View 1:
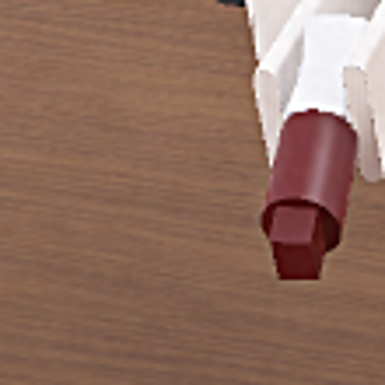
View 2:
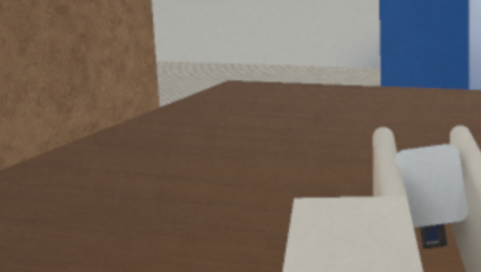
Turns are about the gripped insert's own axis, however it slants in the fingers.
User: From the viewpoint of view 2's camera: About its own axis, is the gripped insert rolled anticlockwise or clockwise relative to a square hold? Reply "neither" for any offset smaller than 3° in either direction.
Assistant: anticlockwise
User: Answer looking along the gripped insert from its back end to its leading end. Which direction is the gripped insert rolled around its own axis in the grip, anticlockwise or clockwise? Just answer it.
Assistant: anticlockwise
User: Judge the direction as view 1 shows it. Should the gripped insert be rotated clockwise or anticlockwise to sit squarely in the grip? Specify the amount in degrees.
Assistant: anticlockwise, 6°
